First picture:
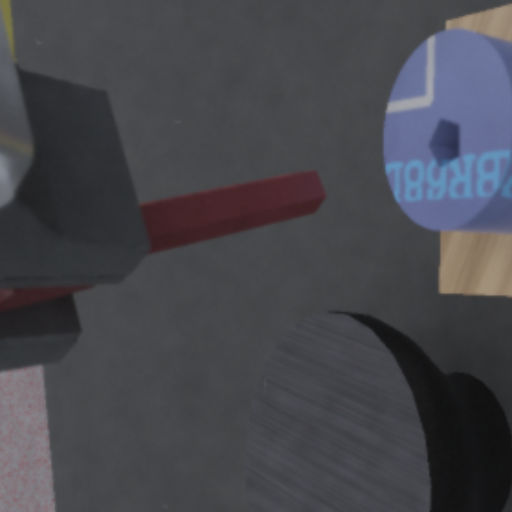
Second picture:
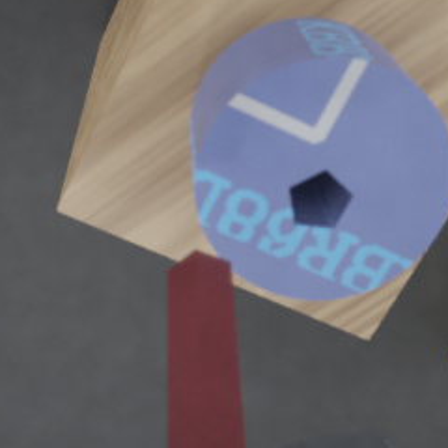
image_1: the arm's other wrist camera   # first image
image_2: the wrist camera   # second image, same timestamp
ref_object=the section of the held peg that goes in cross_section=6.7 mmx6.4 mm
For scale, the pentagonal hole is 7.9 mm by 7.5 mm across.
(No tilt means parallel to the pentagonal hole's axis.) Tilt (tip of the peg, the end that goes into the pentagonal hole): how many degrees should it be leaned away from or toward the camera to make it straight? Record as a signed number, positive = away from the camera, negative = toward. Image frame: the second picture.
16°
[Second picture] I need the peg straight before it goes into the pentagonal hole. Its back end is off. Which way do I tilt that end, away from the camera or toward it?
Toward the camera.
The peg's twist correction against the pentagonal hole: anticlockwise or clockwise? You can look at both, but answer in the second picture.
The twist correction is clockwise.
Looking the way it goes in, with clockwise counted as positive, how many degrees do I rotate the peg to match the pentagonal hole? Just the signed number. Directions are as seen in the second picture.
+18
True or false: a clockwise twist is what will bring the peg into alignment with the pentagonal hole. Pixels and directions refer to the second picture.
True
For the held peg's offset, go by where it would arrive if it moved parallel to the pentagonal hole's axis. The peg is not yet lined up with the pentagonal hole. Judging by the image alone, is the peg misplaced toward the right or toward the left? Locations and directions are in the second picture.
Toward the left
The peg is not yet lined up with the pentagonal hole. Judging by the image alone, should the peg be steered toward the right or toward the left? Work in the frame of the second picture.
Toward the right
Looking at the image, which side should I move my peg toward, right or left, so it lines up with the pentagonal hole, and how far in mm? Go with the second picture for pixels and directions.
Right, 15 mm
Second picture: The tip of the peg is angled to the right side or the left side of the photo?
It is angled to the right side.
